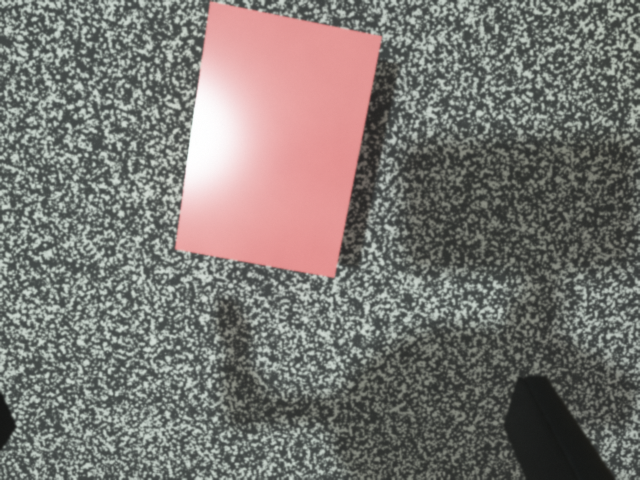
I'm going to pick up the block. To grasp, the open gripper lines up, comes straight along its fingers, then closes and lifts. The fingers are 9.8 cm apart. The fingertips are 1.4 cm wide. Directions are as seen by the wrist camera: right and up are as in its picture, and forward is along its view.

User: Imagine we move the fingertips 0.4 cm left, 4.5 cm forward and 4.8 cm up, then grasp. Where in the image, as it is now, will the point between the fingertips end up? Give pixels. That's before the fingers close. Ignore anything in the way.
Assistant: [266, 185]

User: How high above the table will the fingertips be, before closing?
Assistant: 4.2 cm

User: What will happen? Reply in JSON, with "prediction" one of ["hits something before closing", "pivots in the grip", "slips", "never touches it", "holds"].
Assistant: {"prediction": "never touches it"}

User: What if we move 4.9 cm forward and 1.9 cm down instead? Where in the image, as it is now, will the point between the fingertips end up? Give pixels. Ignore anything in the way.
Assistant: [281, 408]

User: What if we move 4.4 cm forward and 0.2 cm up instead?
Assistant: [279, 342]

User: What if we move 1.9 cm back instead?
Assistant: [245, 443]
